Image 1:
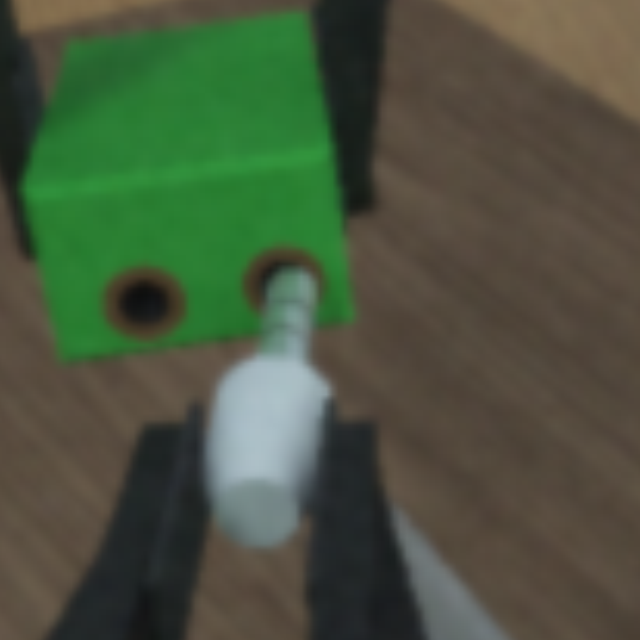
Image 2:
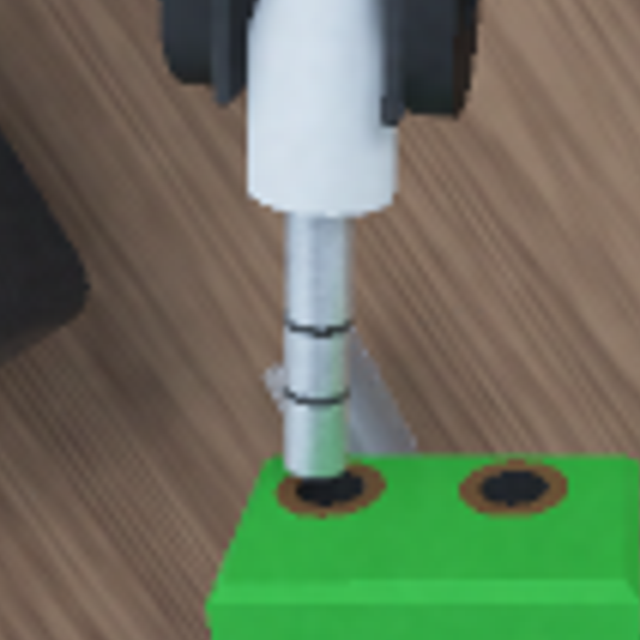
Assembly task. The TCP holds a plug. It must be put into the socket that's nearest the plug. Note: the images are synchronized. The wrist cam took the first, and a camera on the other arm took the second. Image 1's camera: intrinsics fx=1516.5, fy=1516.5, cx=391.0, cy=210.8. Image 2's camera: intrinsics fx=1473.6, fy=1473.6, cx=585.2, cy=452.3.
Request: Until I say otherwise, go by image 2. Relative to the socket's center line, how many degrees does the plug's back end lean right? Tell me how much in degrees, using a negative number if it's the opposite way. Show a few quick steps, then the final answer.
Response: Leading end at (315, 470)
30 mm back along its center line: (321, 189)
If it were straight, that would be at (281, 189)
The difference has a component of 39.9 px right
At about 11.01 px/mm, that's 39.9 / 11.01 = 3.6 mm
Its back end leans asin(3.6 / 30) = 7° that way, so its leading end points left
So: 7

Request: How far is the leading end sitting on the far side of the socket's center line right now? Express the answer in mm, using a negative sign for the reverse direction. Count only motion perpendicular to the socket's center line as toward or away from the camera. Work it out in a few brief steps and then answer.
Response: Image 2: leading end at (315, 470), socket at (330, 488)
Image 1: leading end at (293, 287), socket at (284, 283)
Let g be the gap along the axis, d the offset away from image 2's camera, and s the offset to the right in image 2
s ≈ -1.3 mm
In image 2 it looks 2.0 mm out along the axis: 0.86 g + 0.51 d = 2.0
In image 1 it looks 0.5 mm out along the axis: 0.43 g + 0.87 d + 0.25 s = 0.5
Solving: g = 2.5 mm, d = -0.3 mm
So: -0.3
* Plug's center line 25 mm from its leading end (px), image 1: (277, 383)
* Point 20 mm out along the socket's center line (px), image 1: (290, 353)
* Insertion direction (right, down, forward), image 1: [-0.10, -0.39, 0.92]
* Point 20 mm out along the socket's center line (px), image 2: (309, 311)
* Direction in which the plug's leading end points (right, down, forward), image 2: [-0.11, 0.87, 0.48]
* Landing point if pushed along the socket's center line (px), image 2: (318, 491)
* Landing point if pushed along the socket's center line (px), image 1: (292, 278)
